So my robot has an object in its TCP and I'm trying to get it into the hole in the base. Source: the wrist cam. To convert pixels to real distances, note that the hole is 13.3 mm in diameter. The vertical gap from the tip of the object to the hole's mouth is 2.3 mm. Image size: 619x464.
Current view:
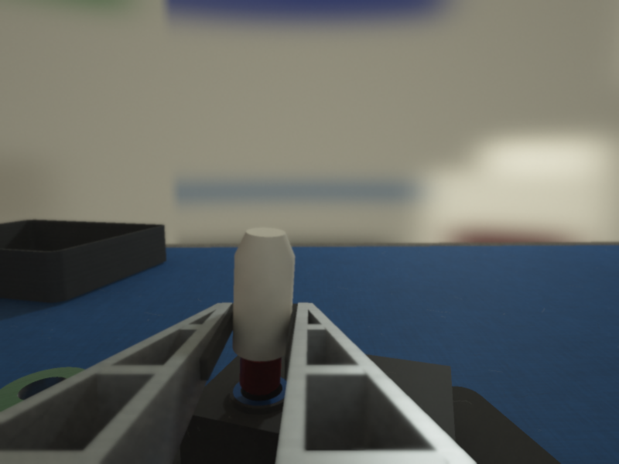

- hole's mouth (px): [261, 389]
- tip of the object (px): [259, 386]
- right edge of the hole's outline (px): [282, 387]
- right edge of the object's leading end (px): [273, 386]
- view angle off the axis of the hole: 59.4 degrees
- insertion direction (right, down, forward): [0.00, 0.99, 0.15]
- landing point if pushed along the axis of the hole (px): [259, 393]
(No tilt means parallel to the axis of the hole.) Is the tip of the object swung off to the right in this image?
No.
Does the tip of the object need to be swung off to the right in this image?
Yes.
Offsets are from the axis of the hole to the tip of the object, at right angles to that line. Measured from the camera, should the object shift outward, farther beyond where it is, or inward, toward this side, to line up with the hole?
Outward
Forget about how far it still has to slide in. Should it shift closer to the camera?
No
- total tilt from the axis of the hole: 5.3 degrees
